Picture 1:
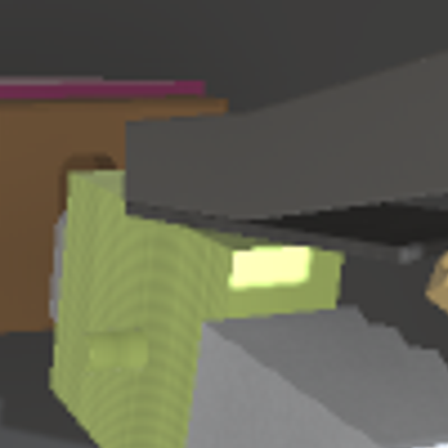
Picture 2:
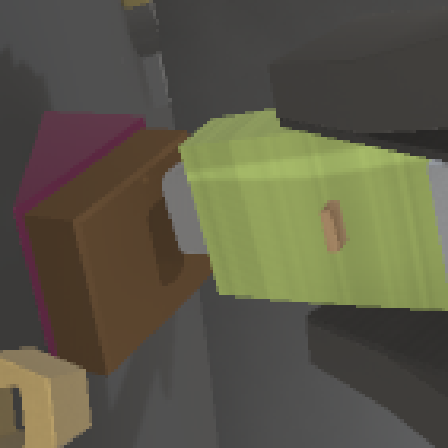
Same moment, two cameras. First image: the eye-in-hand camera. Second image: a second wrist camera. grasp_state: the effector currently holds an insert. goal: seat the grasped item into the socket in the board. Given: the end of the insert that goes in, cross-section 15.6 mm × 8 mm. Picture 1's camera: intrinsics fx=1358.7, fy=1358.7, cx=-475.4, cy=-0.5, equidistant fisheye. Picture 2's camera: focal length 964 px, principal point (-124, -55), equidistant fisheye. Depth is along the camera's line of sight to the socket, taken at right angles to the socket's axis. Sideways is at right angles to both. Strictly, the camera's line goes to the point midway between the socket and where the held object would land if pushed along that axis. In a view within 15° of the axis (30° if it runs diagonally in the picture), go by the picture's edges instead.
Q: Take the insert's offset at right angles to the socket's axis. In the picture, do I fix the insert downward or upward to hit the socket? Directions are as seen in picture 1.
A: Fix it upward in the picture.
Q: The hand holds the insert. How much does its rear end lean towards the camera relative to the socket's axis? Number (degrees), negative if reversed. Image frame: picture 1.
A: -2
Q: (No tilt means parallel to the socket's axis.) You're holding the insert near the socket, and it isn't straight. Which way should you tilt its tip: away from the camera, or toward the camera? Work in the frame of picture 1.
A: away
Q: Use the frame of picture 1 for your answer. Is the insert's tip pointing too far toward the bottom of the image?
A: No
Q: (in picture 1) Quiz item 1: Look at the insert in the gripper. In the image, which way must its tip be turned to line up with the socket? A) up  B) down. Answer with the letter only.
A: B
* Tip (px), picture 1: (80, 264)
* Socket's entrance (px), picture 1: (86, 215)
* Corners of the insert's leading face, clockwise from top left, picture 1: (58, 208), (111, 206), (101, 317), (48, 321)
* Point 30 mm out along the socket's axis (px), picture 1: (192, 256)
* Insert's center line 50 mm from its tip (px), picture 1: (273, 407)
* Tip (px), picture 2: (182, 208)
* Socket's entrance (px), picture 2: (167, 240)
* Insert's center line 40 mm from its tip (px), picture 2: (399, 199)
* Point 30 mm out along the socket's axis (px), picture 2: (324, 255)
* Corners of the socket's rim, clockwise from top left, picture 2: (145, 211), (171, 189), (186, 268), (161, 292)
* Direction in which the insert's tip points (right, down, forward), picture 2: [-0.60, 0.19, 0.77]
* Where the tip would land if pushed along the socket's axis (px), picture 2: (167, 206)
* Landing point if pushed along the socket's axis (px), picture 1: (71, 259)
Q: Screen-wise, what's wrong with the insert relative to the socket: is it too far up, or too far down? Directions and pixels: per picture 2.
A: It's too far up on the screen.
